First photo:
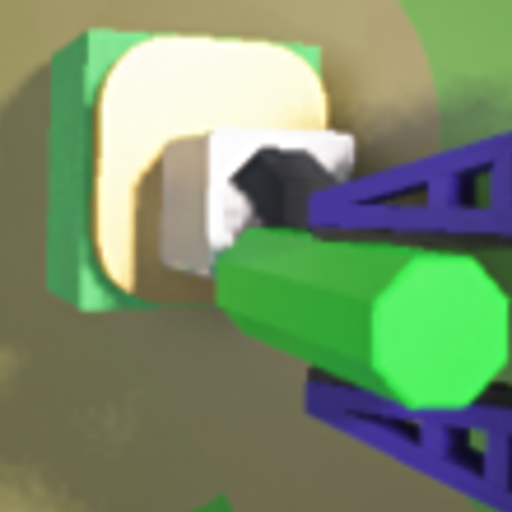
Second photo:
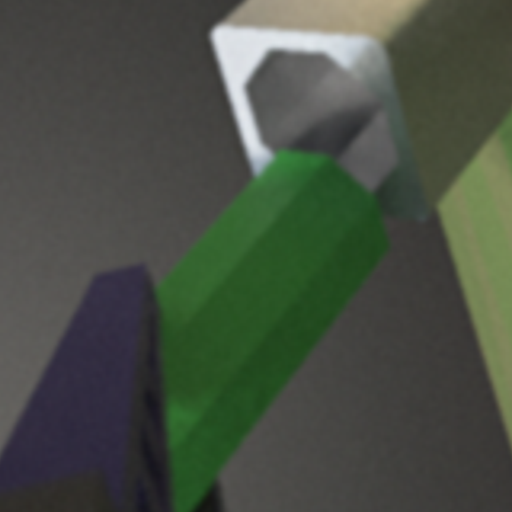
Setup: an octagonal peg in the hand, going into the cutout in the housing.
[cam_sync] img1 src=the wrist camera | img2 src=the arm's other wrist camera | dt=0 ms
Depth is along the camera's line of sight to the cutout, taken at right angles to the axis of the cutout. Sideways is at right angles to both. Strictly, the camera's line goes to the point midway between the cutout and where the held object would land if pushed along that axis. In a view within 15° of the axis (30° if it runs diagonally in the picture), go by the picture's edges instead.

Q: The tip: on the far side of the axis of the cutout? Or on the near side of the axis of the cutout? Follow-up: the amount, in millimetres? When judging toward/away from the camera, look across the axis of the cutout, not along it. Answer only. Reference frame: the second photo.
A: Far side, 7.2 mm
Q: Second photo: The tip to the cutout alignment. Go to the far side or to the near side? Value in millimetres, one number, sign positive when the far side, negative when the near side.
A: -7.2
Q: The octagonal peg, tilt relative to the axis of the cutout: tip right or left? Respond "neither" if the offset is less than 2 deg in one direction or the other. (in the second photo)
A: neither
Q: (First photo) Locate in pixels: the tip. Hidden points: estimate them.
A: (266, 280)
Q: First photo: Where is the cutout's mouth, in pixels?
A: (282, 205)
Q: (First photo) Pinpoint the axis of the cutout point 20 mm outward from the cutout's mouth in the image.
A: (344, 208)
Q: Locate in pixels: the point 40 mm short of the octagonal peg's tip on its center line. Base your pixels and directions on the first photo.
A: (410, 323)
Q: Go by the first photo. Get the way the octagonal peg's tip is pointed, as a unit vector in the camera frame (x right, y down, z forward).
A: [-0.39, -0.02, 0.92]
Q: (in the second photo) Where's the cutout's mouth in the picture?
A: (318, 122)
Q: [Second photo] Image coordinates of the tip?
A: (325, 210)
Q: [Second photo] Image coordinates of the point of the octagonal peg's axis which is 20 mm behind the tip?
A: (197, 364)
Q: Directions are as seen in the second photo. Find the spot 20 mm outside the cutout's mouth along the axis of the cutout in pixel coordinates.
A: (183, 267)
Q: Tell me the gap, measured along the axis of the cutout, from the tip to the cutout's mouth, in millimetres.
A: 0.3 mm
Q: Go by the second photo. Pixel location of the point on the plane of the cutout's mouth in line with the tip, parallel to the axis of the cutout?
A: (327, 208)
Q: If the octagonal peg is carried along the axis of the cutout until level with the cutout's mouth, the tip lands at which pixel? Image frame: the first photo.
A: (266, 280)
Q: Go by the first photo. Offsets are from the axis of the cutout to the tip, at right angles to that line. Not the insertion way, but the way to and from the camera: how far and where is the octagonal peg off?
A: 0.6 mm too close to the camera
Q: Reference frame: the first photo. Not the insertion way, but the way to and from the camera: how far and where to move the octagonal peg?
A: 0.6 mm farther from the camera
